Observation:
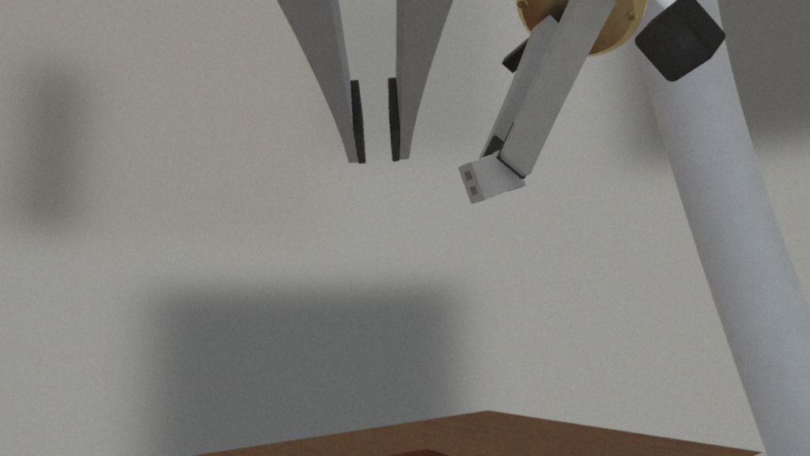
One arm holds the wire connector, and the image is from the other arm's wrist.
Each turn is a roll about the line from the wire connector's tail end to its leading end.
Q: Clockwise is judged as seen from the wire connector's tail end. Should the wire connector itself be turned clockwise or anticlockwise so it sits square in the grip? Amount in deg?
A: Clockwise, 8 deg
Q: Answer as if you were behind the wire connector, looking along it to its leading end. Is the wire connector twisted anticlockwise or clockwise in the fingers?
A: Anticlockwise
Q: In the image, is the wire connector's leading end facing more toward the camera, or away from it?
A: Toward
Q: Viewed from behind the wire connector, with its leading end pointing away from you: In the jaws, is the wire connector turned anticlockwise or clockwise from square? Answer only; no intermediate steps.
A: Anticlockwise
